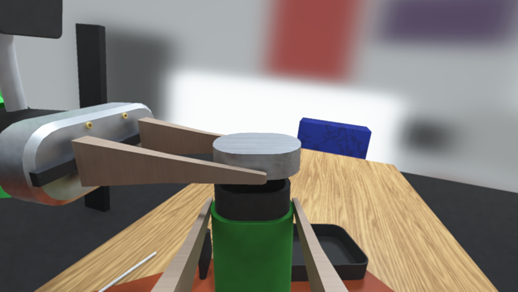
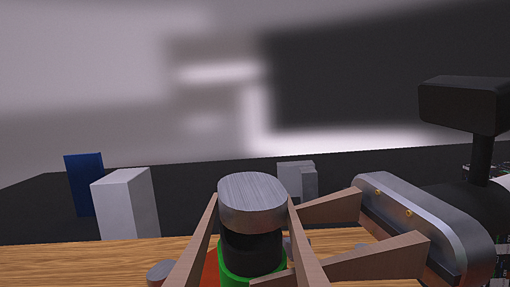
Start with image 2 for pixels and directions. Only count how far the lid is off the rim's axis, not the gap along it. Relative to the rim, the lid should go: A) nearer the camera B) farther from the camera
A
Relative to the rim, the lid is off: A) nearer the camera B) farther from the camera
B
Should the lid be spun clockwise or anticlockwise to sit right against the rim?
anticlockwise
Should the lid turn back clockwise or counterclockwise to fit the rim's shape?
counterclockwise
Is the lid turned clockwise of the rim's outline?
Yes.
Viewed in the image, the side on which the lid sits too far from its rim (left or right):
Right
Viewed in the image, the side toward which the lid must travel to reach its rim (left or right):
Left
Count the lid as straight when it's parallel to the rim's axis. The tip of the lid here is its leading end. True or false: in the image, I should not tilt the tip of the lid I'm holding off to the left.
True
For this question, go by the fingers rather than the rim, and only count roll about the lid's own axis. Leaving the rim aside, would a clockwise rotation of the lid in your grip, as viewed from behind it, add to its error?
No
